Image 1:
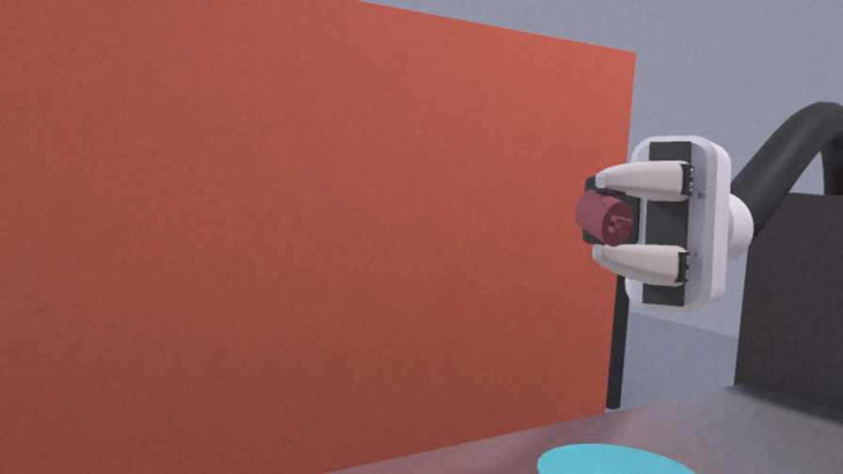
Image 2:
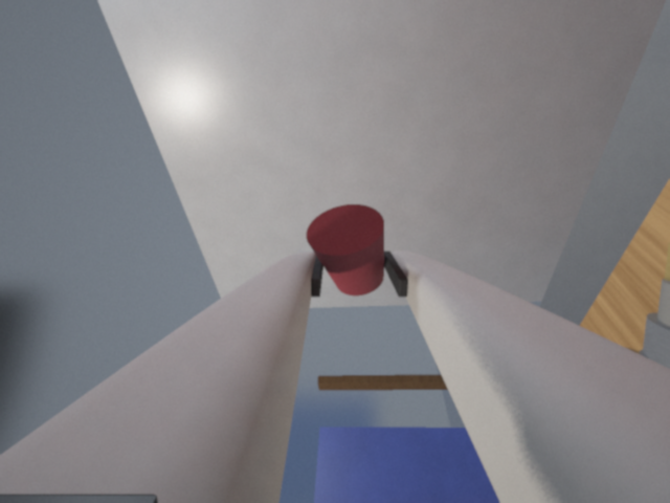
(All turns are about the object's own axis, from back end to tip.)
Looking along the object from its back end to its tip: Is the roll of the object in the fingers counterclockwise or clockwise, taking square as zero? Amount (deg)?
11° counterclockwise
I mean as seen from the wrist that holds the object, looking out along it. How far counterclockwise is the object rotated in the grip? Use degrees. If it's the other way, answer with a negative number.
+11
